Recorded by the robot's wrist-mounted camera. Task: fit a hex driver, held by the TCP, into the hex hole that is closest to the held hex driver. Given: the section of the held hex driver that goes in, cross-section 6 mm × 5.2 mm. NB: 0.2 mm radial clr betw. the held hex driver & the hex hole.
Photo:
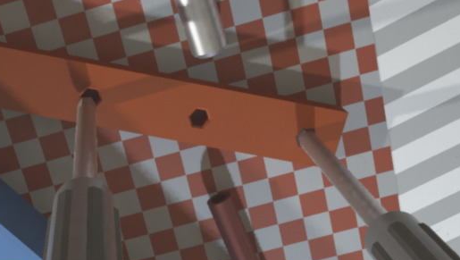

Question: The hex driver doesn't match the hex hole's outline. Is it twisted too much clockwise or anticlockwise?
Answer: anticlockwise

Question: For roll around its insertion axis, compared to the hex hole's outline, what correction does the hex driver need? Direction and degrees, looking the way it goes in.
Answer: Clockwise 10.5°

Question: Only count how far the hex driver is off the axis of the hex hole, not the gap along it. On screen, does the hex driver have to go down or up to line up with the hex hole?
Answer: Up

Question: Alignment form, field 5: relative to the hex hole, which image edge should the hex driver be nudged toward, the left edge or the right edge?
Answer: Right edge

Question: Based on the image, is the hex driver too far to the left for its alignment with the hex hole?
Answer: Yes
